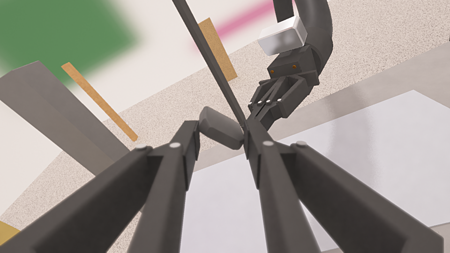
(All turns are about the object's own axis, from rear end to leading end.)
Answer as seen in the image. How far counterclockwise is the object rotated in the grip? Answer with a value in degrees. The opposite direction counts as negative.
-31

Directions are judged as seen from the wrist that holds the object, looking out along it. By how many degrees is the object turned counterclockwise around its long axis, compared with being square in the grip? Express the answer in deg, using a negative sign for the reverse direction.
-31

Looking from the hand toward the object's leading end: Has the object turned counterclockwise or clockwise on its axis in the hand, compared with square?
clockwise

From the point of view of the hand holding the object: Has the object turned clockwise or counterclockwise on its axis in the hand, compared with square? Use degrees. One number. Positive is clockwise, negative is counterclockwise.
31
